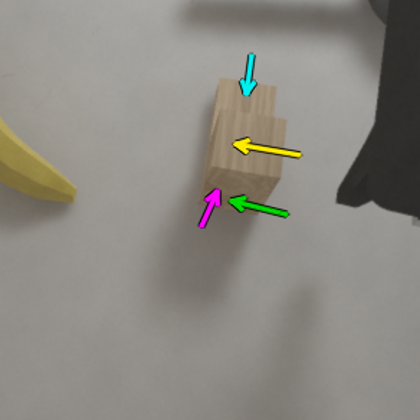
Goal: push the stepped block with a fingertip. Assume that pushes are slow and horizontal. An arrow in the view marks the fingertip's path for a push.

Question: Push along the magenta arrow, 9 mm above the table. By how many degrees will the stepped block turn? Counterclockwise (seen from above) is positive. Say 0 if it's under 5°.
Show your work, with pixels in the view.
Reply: The push goes from (201, 225) to (217, 191).
In the view, it goes mostly up.
The center of mass is at (240, 151). Projected to the push's height, it's at (236, 161).
The push's line passes through the center of mass.
Pushing up, through the center of mass, slides it with almost no turn.
Answer: 0
